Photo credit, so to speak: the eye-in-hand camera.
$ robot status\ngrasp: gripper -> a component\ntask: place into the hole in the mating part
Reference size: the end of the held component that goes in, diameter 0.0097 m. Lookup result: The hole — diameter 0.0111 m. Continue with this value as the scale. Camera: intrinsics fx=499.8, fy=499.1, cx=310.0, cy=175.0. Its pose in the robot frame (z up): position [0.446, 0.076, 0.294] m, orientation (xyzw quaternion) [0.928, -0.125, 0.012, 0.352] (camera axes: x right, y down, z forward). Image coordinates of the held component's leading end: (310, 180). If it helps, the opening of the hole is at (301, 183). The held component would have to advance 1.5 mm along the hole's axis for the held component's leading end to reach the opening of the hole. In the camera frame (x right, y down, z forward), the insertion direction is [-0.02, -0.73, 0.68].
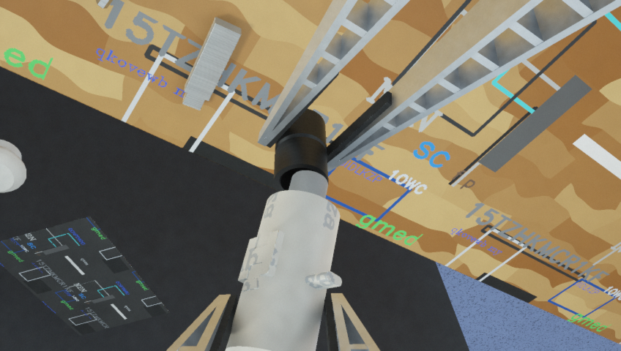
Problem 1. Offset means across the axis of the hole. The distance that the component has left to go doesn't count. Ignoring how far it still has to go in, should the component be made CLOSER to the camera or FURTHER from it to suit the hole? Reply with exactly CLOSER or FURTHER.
FURTHER
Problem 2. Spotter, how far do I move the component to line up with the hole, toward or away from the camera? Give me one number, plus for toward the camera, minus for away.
-2.5 mm
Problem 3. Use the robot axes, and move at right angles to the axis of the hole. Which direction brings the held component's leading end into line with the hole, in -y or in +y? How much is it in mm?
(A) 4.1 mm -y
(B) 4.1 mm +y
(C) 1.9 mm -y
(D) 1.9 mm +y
C
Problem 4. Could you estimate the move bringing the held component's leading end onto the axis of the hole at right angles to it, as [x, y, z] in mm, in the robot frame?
[-2.9, -1.9, -0.5]
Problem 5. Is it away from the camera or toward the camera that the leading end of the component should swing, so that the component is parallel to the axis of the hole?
Away
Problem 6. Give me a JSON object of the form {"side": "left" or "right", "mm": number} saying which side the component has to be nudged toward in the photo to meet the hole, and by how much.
{"side": "left", "mm": 2.4}
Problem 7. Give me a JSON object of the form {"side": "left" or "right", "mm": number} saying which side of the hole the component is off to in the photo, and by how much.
{"side": "right", "mm": 2.4}
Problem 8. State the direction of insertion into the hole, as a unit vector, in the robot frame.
[0.12, 0.08, -0.99]
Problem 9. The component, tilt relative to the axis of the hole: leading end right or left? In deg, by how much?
Right, 12°
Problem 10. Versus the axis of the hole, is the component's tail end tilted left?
Yes
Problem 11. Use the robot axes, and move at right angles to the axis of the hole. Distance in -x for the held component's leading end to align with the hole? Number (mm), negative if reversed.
2.9
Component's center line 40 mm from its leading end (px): (275, 330)
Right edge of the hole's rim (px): (321, 182)
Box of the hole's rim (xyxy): [280, 168, 321, 196]
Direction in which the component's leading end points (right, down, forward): [0.19, -0.81, 0.55]
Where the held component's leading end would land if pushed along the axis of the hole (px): (310, 176)
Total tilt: 15°
